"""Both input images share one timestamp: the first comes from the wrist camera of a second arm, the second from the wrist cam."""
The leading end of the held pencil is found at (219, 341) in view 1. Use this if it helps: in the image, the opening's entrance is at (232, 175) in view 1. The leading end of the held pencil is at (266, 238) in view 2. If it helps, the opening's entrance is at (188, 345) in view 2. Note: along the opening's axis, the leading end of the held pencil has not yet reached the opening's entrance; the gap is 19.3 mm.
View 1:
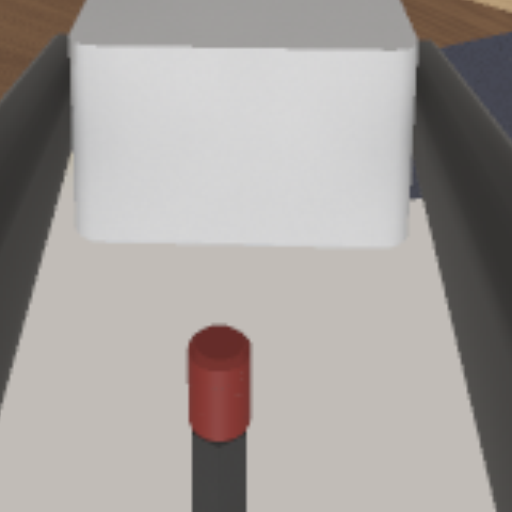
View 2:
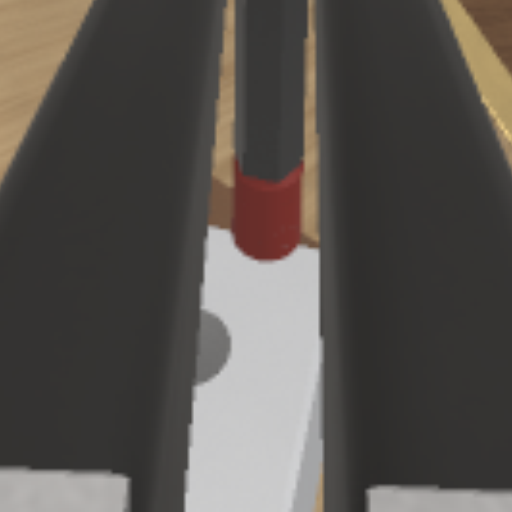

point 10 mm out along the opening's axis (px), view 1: (232, 238)
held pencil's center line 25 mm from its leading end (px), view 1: (219, 493)
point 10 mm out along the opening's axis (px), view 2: (188, 286)
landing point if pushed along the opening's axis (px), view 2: (263, 353)
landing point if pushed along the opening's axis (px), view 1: (220, 215)

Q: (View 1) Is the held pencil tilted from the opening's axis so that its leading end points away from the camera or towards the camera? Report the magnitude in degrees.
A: 0 deg

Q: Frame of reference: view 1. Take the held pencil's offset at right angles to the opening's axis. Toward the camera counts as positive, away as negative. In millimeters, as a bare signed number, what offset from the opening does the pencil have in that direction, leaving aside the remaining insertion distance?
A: 10

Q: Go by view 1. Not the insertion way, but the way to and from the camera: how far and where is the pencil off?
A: 10 mm too close to the camera
